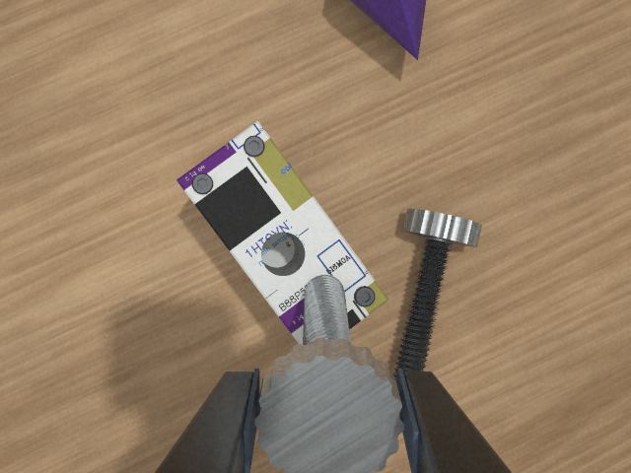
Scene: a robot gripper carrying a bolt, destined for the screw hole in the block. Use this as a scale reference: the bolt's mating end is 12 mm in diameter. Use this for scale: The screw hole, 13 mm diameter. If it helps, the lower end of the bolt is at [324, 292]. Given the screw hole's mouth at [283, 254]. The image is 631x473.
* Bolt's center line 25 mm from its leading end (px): [325, 324]
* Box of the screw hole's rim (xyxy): [261, 232, 305, 276]
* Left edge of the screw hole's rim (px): [261, 254]
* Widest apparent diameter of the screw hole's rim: 44 px
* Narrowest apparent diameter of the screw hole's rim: 44 px
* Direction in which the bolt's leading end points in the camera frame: [0.00, -0.26, 0.97]
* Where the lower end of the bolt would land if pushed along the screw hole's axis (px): [323, 291]
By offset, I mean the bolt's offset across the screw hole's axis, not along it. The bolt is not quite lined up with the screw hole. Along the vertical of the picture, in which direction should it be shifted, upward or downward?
Upward
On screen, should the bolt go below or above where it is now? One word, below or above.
above
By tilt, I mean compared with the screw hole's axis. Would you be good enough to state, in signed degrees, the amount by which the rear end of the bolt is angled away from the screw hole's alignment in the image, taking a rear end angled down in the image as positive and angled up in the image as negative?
+14.3°
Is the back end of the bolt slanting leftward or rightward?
It slants leftward.
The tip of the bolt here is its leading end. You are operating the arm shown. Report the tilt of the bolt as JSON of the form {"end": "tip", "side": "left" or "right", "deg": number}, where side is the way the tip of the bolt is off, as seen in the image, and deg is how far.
{"end": "tip", "side": "right", "deg": 5.2}
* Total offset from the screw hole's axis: 16.4 mm
